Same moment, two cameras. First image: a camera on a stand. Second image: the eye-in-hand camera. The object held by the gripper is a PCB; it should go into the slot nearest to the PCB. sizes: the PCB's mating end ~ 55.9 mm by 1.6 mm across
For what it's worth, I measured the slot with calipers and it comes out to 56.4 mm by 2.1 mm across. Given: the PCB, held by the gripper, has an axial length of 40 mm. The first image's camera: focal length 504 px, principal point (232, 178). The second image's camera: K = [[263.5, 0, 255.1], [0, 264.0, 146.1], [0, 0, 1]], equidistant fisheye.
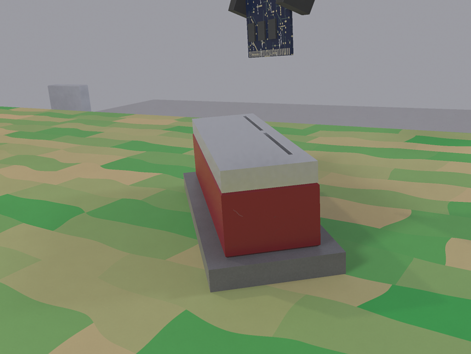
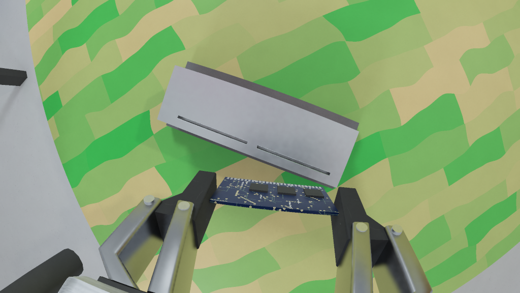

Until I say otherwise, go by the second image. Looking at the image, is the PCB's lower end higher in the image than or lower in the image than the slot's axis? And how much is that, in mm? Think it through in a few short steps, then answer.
Leading end at (274, 183), slot at (293, 160)
Gap along the axis ≈ 41.3 mm
Pushed straight in, it lands at (276, 169)
Its miss has a component of 9.2 px toward the bottom of the picture
Scale that way ≈ 1.38 px/mm
Offset = 9.2 / 1.38 = 6.7 mm
Final answer: lower, 6.7 mm
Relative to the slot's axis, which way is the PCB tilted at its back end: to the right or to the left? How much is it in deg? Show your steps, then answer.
Leading end at (274, 183)
30 mm back along its center line: (274, 201)
If it were straight, that would be at (271, 199)
The difference has a component of 3.0 px to the right
At about 2.2 px/mm, that's 3.0 / 2.2 = 1.4 mm
Its back end leans asin(1.4 / 30) = 3° that way, so its leading end points to the left
Final answer: right, 3°
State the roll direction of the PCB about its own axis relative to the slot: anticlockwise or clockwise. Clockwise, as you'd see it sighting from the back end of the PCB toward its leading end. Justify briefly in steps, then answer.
Across its leading end, its midline runs from (226, 178) to (321, 188)
Matched to the slot, that would run from (229, 166) to (318, 199)
So it's rolled about 14° anticlockwise
Final answer: anticlockwise
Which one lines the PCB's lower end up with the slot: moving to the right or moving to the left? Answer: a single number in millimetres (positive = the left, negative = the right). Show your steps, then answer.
Leading end at (274, 183), slot at (293, 160)
Gap along the axis ≈ 41.3 mm
Pushed straight in, it lands at (276, 169)
Its miss has a component of 17.3 px to the left
Scale that way ≈ 1.4 px/mm
Offset = 17.3 / 1.4 = 12.4 mm
Final answer: -12.4
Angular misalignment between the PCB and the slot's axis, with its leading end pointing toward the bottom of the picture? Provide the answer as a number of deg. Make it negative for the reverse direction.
-2
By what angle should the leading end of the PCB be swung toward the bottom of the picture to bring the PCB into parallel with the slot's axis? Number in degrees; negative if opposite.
2
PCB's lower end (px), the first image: (269, 56)
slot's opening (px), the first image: (252, 122)
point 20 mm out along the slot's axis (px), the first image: (251, 91)
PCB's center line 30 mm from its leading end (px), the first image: (267, 4)
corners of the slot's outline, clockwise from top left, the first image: (243, 116), (246, 116), (263, 130), (260, 130)
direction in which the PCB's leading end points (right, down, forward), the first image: [0.06, 0.97, 0.23]
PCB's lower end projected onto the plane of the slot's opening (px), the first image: (272, 123)
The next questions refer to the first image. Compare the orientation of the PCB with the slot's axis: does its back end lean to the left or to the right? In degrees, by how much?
0°
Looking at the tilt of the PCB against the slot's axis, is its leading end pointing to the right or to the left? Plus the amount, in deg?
0°
